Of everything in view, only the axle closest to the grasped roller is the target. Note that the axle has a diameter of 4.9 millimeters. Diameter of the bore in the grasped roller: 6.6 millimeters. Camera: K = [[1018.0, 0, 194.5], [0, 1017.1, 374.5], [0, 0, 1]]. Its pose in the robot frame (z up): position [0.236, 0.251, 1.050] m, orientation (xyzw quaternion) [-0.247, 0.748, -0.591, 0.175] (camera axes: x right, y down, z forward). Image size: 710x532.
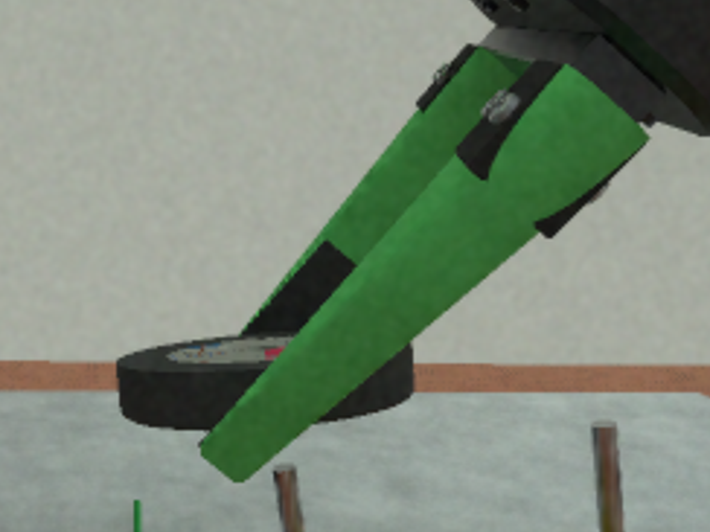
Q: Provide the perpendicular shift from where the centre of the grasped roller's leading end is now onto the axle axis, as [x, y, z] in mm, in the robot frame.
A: [-0.3, -2.2, 0.3]
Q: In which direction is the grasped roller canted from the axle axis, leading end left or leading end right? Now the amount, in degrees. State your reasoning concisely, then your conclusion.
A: Leading end at (266, 401)
10 mm back along its center line: (262, 351)
If it were straight, that would be at (258, 352)
The difference has a component of 3.7 px right
At about 5.11 px/mm, that's 3.7 / 5.11 = 0.7 mm
Its rear end leans asin(0.7 / 10) = 4° that way, so its leading end points left
Answer: Left, 4°
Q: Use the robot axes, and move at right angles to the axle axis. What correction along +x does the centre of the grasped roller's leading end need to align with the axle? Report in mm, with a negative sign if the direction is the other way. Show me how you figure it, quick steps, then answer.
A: Move right ≈ 1.5 mm, along [-0.82, -0.54, 0.19]
Move to the far side ≈ 1.6 mm, along [0.55, -0.84, 0.00]
x: 1.5 × -0.82 + 1.6 × 0.55 = -0.3 mm
Answer: -0.3
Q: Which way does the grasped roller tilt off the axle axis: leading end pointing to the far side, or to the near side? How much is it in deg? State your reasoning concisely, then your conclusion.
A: If it were straight, the grasped roller would be seen about 75° from end-on
It's seen about 80° from end-on
Its rear end leans 80 - 75 = 5° to the far side, so its leading end points to the near side
Answer: Near side, 5°
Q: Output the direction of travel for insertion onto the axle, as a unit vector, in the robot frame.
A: [-0.16, -0.10, -0.98]
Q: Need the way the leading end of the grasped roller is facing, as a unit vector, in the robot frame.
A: [-0.15, 0.02, -0.99]
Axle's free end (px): (283, 467)
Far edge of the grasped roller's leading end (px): (262, 379)
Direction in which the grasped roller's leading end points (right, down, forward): [0.09, 0.99, 0.14]
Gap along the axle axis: 14.8 mm
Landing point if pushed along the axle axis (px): (276, 471)
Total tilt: 7°
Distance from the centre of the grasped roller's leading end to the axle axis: 2.2 mm
